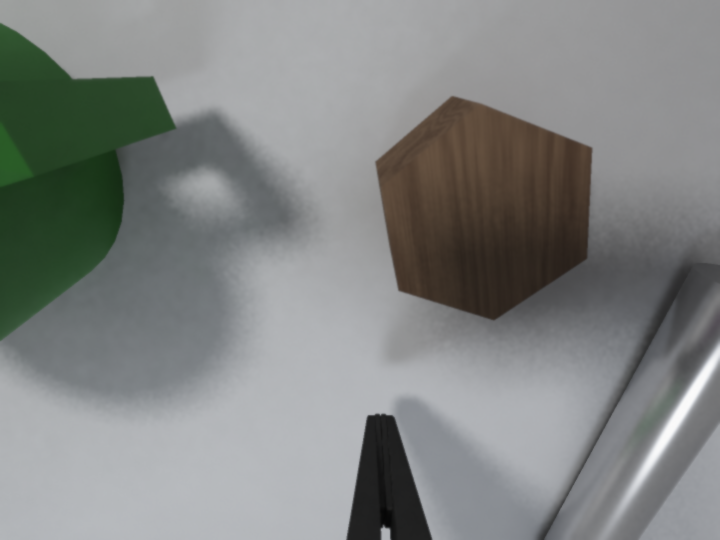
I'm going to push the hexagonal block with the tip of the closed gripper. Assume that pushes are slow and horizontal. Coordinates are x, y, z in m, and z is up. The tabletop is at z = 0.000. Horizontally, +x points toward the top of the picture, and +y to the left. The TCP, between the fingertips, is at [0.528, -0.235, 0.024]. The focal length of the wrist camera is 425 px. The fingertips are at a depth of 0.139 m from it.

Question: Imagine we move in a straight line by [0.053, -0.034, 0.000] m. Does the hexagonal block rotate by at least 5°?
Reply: Yes
